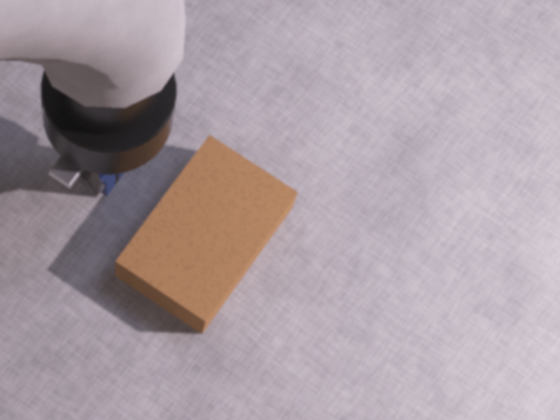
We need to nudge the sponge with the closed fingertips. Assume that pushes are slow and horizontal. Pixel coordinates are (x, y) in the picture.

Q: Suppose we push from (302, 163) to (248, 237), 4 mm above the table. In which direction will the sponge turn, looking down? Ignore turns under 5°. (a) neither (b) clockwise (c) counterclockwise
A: b
